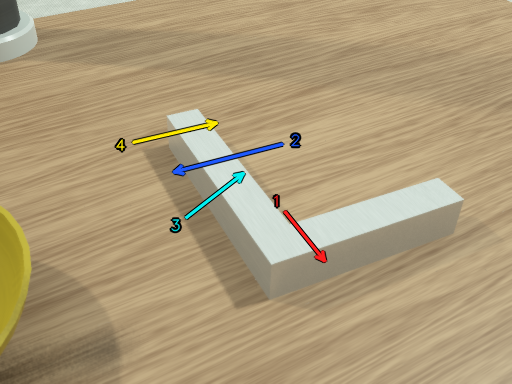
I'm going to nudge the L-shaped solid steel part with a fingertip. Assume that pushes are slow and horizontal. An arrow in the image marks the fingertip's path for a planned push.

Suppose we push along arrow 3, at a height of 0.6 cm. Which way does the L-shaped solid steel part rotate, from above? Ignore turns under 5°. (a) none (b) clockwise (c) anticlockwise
b
